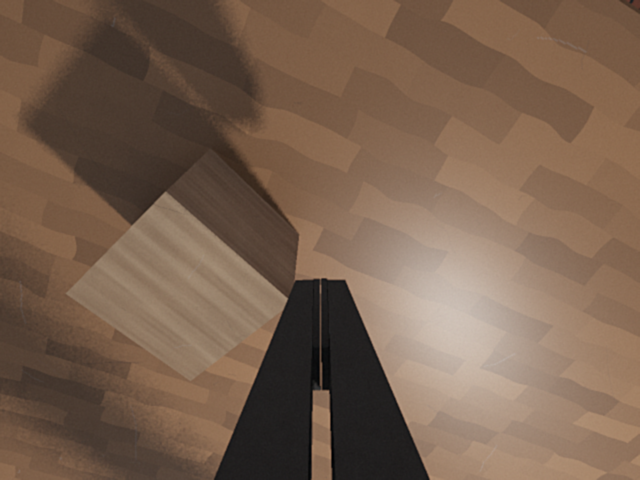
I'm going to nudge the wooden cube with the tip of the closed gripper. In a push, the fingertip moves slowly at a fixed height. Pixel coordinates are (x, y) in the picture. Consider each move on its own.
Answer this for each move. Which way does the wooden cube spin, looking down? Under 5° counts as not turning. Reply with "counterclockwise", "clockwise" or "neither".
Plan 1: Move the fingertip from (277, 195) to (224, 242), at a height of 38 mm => neither
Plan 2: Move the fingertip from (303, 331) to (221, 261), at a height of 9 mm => clockwise
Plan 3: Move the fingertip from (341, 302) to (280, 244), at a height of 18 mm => counterclockwise
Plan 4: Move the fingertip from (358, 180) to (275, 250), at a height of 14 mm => clockwise
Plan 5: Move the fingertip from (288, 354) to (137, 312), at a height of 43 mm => clockwise
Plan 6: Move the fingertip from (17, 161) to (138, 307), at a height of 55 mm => counterclockwise
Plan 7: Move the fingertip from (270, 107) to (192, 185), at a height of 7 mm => counterclockwise
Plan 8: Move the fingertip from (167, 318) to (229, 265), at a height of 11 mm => counterclockwise
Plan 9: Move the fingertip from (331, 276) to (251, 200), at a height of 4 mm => counterclockwise
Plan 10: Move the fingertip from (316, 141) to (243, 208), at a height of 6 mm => neither
